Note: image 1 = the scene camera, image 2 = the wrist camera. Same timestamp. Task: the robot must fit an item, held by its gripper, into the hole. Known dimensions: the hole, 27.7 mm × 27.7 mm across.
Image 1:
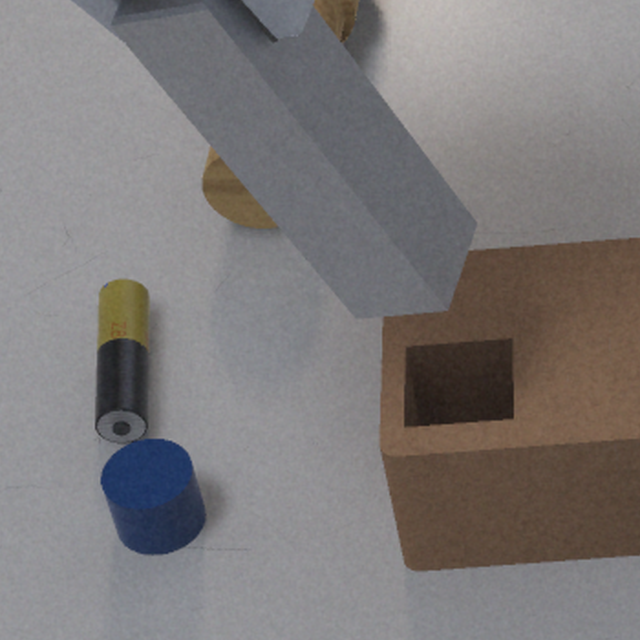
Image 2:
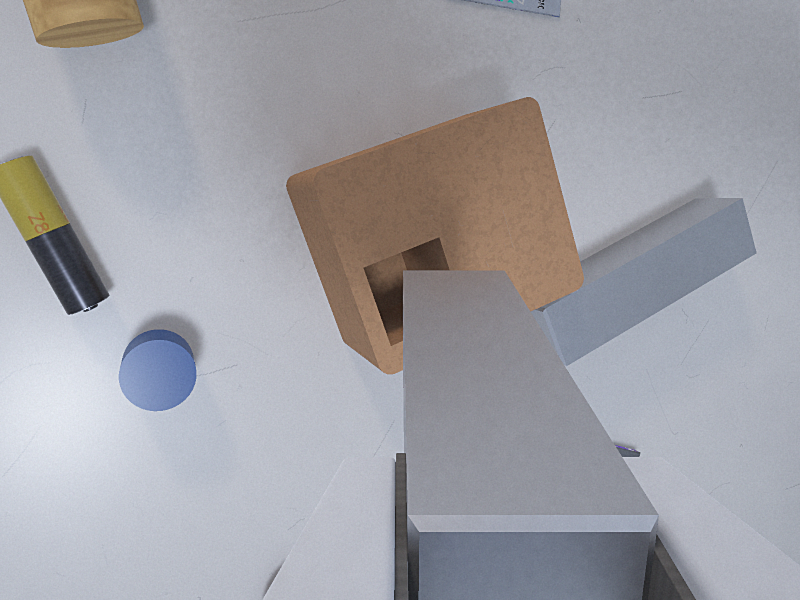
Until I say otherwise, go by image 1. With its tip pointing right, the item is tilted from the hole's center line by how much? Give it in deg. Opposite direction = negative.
22

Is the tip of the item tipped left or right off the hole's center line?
right

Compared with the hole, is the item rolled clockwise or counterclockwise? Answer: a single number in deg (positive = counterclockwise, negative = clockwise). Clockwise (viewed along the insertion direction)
-18

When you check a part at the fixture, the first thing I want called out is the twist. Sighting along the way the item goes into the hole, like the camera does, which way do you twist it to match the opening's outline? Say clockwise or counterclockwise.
counterclockwise

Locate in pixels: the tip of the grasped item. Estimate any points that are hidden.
(419, 274)

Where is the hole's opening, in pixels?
(458, 382)

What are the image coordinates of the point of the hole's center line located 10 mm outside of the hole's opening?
(454, 355)

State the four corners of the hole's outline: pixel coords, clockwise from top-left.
(405, 346), (512, 338), (513, 419), (403, 427)

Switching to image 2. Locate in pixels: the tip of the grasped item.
(452, 317)

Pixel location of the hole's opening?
(415, 291)

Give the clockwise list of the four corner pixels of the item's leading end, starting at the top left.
(407, 273), (498, 273), (495, 358), (407, 358)

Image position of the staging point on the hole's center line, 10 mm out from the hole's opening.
(426, 295)

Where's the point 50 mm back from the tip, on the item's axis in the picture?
(471, 396)

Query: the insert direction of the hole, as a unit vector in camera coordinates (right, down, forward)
[-0.34, -0.14, 0.93]

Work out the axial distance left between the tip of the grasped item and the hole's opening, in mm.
39.7 mm

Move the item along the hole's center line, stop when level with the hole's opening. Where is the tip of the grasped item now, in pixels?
(401, 297)

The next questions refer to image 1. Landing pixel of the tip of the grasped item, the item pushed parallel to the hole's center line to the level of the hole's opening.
(439, 383)

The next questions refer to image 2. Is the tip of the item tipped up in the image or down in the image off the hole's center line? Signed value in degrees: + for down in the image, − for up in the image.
-15
